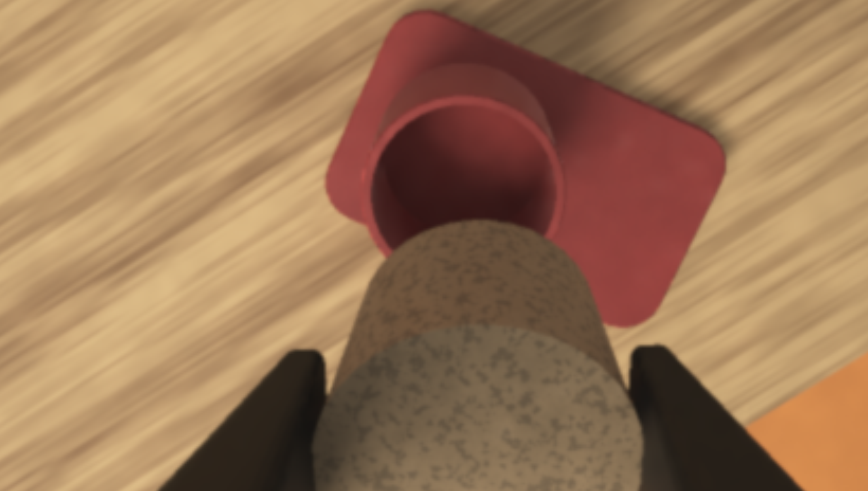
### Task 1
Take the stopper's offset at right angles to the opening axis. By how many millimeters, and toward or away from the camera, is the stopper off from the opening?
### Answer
1.9 mm away from the camera.

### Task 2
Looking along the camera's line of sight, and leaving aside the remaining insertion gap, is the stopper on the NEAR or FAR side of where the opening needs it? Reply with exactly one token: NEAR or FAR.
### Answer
FAR

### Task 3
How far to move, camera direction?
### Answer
1.9 mm toward the camera.

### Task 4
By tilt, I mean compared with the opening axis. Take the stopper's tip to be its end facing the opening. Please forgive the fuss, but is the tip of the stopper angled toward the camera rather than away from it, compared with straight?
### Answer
Yes

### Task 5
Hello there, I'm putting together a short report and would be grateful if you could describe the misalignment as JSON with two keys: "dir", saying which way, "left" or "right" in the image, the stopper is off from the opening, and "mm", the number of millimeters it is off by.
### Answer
{"dir": "right", "mm": 1.9}

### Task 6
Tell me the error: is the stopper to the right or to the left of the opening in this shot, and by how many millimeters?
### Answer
To the right, 1.9 millimeters
